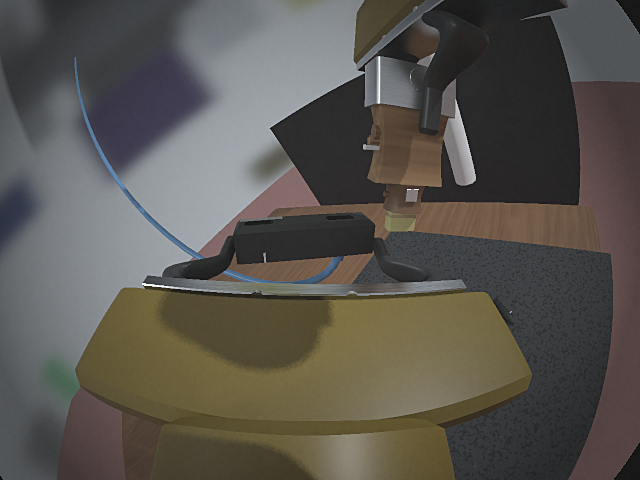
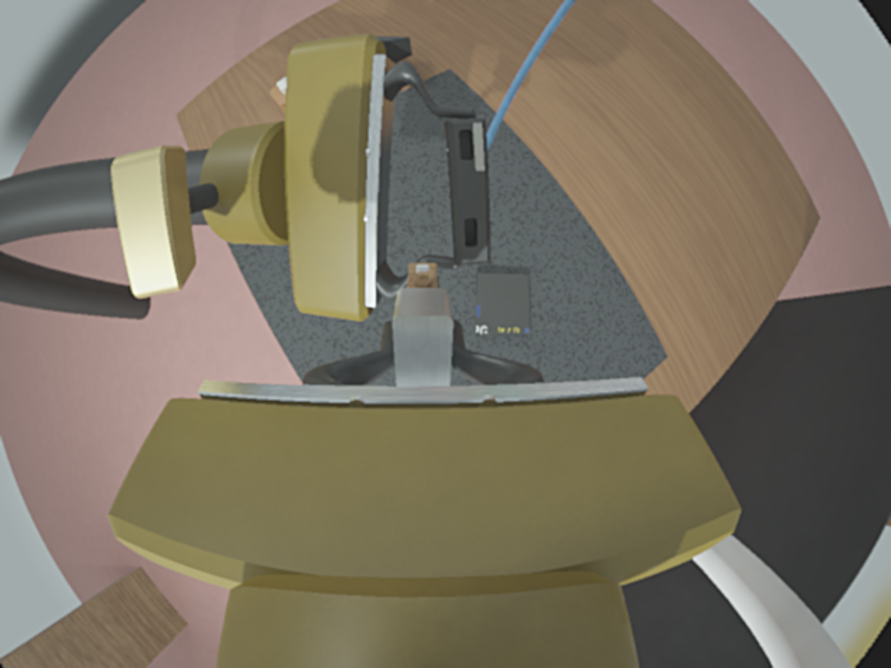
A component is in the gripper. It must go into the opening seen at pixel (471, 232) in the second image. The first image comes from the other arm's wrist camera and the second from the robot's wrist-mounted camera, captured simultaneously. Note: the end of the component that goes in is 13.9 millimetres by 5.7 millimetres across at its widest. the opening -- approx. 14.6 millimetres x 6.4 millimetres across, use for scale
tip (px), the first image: (399,229)
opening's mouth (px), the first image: (340,217)
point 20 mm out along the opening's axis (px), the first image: (341,180)
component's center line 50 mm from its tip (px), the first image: (410,119)
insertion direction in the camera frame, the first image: [0.01, 0.92, 0.40]
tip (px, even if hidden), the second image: (423,278)
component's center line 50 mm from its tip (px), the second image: (423,330)
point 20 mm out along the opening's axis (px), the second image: (477,243)
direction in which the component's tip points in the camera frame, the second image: [-0.02, -0.52, 0.85]
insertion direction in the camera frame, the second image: [-0.02, -0.50, 0.87]
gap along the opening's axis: 1.6 mm
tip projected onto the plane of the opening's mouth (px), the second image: (423,277)
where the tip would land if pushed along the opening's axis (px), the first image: (398,232)
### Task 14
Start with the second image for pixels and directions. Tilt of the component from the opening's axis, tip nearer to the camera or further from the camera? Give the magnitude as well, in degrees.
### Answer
nearer, 1°
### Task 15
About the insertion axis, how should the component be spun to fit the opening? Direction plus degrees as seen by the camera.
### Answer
CCW 5°
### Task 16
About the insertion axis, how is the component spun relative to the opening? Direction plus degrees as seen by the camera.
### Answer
CW 5°
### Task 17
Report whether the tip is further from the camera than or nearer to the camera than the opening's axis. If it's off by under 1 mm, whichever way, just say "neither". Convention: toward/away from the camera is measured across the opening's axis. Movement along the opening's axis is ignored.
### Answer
further
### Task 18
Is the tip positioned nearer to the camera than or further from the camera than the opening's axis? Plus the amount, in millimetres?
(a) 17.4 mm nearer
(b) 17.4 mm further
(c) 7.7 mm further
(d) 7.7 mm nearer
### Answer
b
